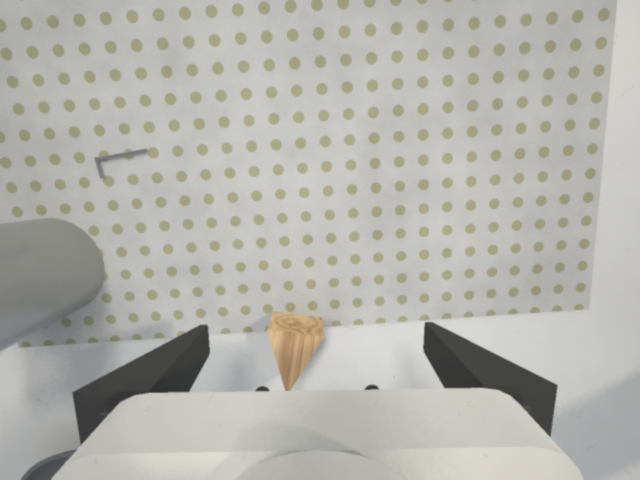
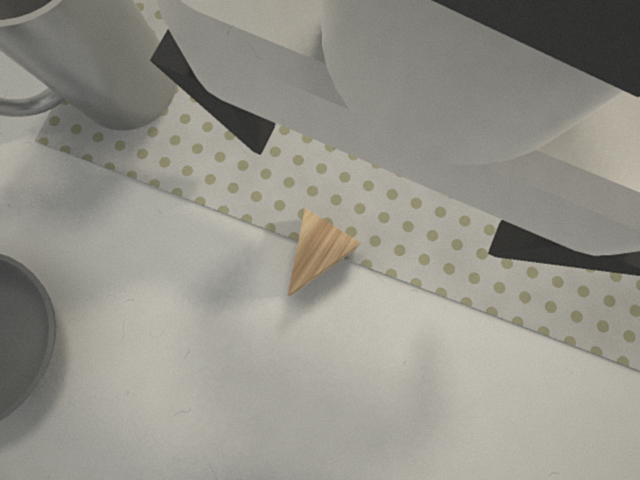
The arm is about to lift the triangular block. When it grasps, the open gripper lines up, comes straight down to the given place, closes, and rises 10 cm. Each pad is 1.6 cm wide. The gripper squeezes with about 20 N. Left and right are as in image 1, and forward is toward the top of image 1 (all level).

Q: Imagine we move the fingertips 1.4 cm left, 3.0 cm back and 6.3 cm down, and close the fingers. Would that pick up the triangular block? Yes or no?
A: Yes

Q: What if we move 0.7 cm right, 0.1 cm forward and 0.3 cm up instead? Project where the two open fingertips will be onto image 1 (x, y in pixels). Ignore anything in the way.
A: (221, 339) and (440, 336)

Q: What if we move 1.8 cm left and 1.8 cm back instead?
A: (176, 372) and (386, 369)
